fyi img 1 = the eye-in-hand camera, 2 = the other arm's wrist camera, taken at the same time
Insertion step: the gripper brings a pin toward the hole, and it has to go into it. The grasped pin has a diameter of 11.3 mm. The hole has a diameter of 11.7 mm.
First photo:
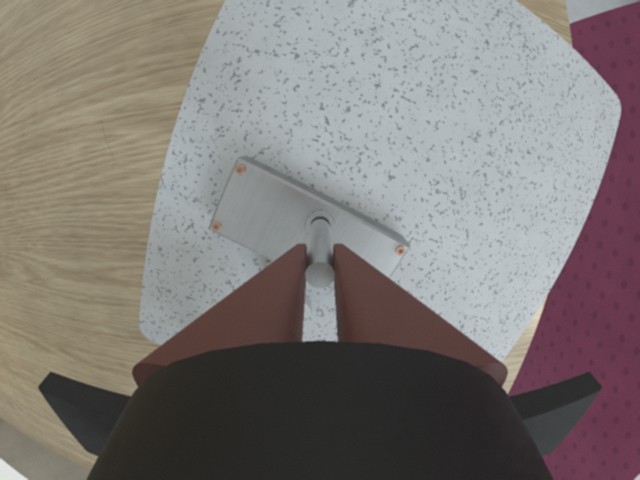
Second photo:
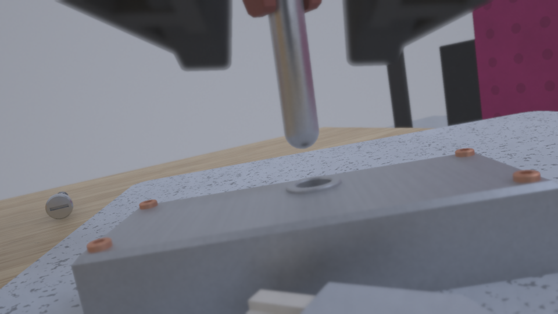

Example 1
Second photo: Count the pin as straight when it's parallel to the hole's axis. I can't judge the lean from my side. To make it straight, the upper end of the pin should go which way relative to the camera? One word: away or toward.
away

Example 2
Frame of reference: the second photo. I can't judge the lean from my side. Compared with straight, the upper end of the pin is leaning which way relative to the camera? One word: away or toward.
toward

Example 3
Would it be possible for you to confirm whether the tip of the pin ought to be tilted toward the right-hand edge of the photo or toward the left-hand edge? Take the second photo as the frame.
It ought to be tilted toward the right-hand edge.

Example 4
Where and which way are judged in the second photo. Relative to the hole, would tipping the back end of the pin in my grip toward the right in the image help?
No

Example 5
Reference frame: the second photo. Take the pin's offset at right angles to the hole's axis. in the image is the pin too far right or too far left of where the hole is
too far left

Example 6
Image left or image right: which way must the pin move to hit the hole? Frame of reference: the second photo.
Image right

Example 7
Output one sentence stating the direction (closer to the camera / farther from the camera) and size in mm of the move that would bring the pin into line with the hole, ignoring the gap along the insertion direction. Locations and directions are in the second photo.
Move it 2.6 mm closer to the camera.

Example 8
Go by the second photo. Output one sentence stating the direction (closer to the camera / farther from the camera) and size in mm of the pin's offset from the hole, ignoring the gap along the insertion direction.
The pin is 2.6 mm farther from the camera.

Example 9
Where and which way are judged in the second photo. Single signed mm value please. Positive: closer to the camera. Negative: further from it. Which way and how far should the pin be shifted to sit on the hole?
2.6
